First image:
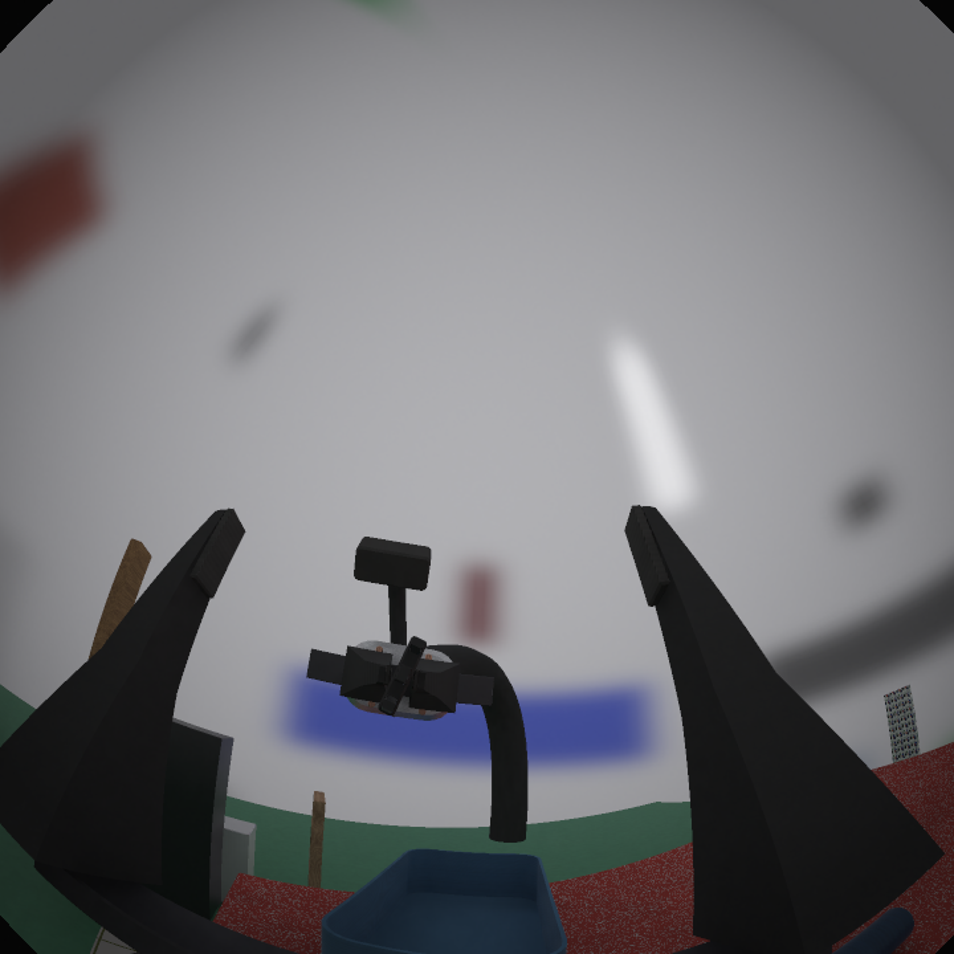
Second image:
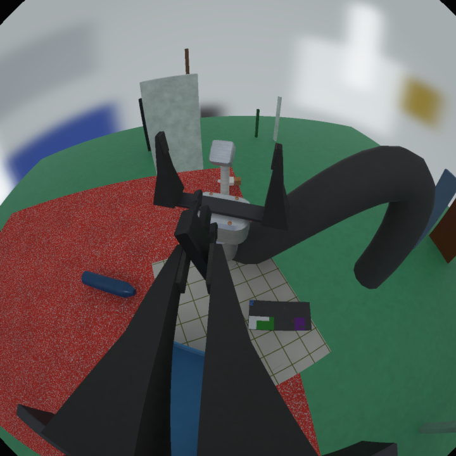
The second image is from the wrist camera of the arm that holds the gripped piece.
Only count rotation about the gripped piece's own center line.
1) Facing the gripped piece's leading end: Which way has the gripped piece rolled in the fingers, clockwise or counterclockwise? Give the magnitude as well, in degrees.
17 degrees clockwise

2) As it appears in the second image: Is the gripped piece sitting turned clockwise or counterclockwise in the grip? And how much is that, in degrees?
17 degrees counterclockwise

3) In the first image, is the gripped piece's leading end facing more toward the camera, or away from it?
toward

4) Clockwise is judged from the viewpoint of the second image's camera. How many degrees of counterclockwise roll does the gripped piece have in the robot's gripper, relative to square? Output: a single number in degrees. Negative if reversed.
17

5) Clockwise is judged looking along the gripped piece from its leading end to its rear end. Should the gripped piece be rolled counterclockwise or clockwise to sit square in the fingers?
counterclockwise
